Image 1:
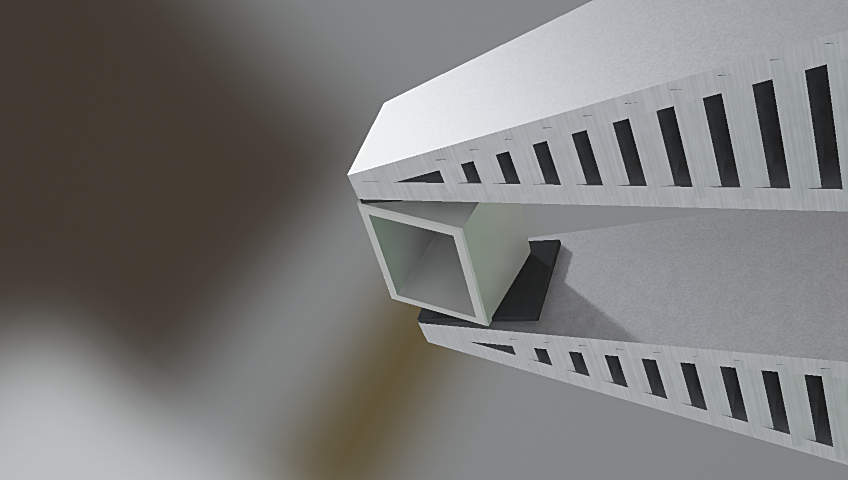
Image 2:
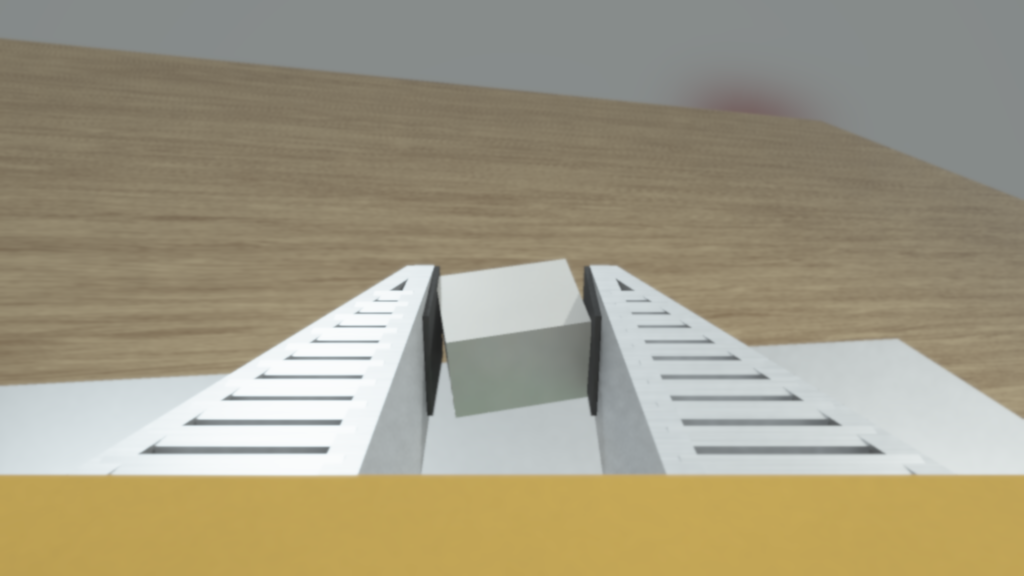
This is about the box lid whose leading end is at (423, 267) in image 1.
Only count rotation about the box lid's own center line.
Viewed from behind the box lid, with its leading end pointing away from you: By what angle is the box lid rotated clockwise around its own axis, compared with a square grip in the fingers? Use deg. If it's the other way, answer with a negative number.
-10
